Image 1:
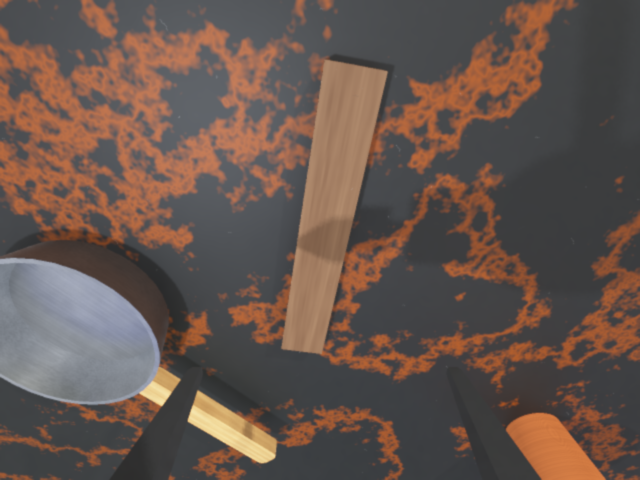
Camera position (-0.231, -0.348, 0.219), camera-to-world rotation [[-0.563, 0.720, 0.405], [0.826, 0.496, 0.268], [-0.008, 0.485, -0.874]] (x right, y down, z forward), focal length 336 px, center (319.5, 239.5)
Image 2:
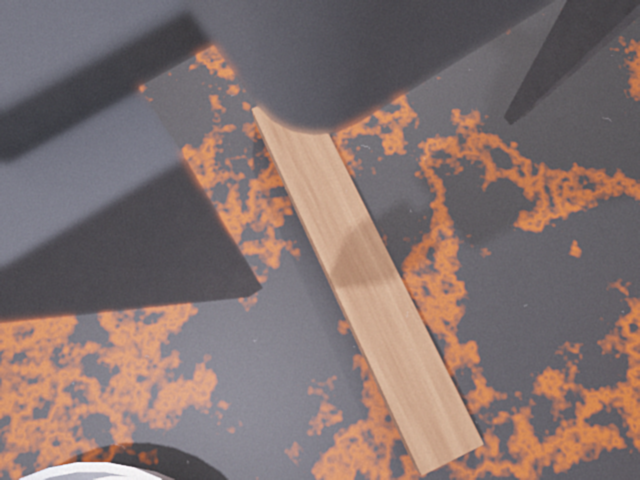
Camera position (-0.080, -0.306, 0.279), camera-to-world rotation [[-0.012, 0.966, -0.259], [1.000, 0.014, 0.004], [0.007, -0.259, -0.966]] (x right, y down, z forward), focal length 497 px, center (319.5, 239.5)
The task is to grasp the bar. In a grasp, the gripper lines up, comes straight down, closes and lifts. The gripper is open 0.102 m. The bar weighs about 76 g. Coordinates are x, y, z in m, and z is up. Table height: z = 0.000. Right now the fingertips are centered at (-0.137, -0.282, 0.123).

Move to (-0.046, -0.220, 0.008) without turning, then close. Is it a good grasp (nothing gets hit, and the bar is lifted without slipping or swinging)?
No.

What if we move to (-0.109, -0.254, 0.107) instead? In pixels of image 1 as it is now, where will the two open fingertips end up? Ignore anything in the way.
(240, 395) and (438, 395)

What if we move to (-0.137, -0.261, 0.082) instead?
(261, 322) and (450, 322)

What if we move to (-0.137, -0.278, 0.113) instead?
(217, 354) and (445, 354)

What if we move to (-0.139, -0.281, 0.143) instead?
(191, 411) and (472, 412)
